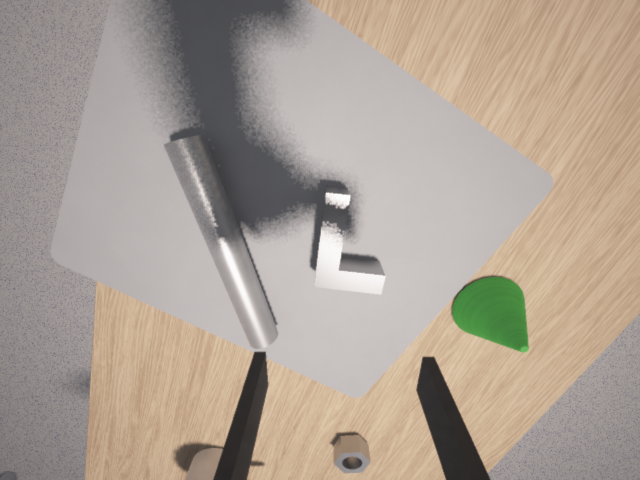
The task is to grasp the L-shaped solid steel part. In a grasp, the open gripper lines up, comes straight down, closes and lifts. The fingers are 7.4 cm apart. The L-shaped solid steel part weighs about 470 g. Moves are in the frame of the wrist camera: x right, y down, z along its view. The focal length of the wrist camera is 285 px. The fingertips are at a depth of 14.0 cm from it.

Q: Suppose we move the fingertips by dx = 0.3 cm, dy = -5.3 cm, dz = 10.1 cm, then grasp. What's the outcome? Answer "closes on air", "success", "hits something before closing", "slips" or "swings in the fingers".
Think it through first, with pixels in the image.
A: Open fingertips: [293, 251] and [380, 253]
Their height above the table: 1.8 cm
Way in: clear.
The fingers overlap it by 1.0 cm from their tips.
Width at the pads: 1.8 cm
Once gripped, the pads press on it head-on.
Weight: about 470 g
Center of mass: [340, 250], 0.9 cm horizontally from the middle of where it's gripped
The pads can hold that.
Answer: success

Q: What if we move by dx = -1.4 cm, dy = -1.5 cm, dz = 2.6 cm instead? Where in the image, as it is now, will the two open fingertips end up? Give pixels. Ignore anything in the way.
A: [251, 321] and [378, 325]

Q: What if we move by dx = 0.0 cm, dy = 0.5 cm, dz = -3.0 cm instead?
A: [253, 414] and [446, 421]
